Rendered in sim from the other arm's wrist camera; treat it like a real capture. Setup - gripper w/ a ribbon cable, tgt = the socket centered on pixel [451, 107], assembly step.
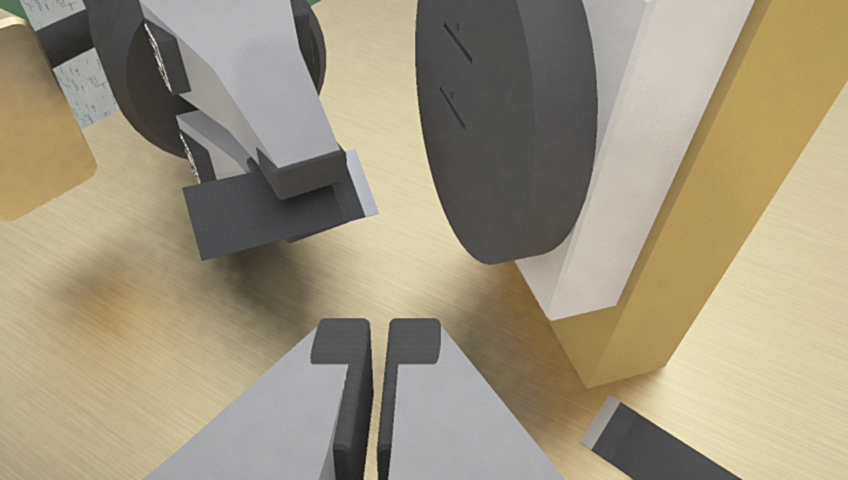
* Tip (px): [367, 180]
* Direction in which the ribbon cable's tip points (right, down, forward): [0.91, -0.27, 0.31]
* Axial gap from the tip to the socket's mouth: 25.6 mm
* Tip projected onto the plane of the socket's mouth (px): [451, 167]
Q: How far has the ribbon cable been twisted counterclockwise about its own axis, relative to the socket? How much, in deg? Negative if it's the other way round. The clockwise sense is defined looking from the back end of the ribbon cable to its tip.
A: -26
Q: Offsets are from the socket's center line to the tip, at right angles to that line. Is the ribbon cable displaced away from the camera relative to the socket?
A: Yes
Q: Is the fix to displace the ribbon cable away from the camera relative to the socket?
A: No
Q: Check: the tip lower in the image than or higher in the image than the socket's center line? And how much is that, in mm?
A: Lower, 16.9 mm
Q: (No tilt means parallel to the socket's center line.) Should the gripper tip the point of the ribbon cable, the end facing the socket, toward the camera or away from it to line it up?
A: Toward the camera
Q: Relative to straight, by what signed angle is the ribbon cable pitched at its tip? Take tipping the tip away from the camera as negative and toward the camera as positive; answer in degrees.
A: -5°
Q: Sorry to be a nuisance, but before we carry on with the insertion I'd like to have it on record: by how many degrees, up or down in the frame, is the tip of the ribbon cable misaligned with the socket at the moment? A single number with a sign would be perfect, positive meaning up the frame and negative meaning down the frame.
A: +4°
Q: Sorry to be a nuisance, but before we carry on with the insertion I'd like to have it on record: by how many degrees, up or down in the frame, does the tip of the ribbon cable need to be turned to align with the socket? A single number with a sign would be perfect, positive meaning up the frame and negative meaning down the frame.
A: -4°
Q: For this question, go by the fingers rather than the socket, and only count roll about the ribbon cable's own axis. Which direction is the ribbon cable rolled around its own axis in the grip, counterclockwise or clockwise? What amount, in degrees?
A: Clockwise, 26°
